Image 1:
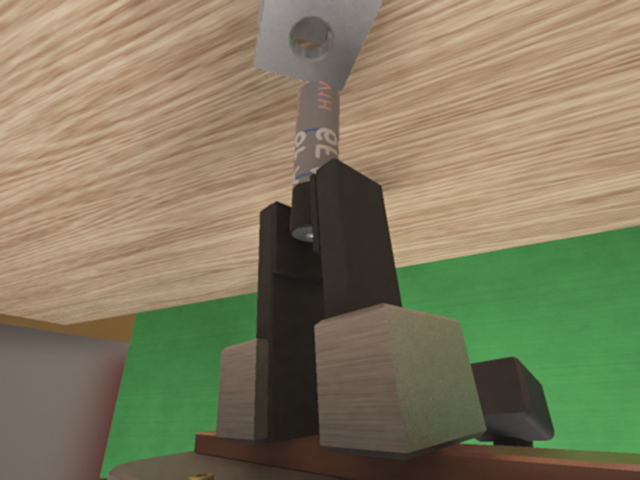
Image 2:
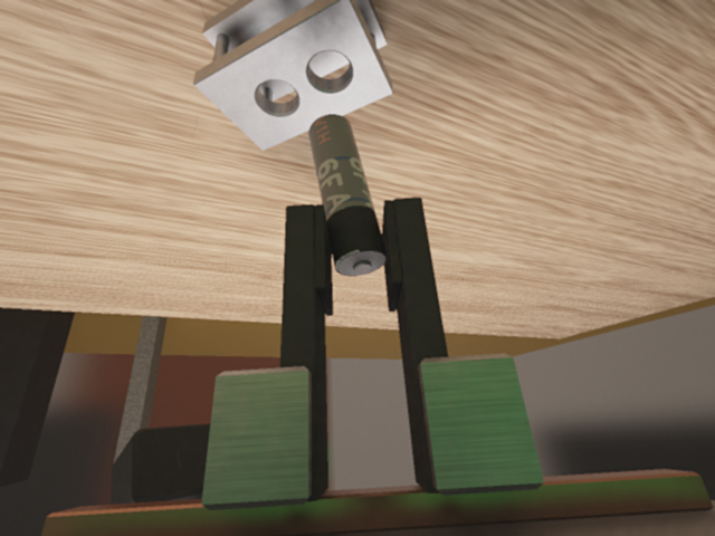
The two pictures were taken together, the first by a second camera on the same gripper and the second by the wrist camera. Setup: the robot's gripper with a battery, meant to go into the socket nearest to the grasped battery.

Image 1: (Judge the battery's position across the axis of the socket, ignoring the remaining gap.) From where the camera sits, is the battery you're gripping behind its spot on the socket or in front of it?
Behind
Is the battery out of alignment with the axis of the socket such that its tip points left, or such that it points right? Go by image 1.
Right
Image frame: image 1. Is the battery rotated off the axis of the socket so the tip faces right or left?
Right
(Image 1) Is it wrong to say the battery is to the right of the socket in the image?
No
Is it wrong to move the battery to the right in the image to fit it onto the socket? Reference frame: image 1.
Yes
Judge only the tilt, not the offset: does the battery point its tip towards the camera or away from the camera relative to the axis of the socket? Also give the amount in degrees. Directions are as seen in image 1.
8° towards
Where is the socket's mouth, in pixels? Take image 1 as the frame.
(311, 40)
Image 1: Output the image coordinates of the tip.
(318, 96)
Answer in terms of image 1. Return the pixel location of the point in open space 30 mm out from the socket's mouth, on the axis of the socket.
(314, 94)
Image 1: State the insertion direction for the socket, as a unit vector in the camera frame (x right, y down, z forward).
[-0.04, -0.89, 0.45]
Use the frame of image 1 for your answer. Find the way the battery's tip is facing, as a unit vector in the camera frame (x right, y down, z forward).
[0.02, -0.95, 0.32]
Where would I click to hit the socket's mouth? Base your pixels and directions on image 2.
(329, 73)
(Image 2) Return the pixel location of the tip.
(330, 131)
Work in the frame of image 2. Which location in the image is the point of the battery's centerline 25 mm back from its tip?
(344, 190)
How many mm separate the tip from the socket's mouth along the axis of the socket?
30.1 mm
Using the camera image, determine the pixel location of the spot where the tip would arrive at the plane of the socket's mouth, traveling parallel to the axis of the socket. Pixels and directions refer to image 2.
(327, 69)
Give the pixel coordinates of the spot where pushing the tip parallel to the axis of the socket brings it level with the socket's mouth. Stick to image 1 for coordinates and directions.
(315, 42)
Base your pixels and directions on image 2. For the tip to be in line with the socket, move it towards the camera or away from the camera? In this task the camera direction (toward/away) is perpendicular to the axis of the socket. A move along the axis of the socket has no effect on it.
Away
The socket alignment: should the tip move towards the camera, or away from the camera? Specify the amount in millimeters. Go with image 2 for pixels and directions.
1.6 mm away
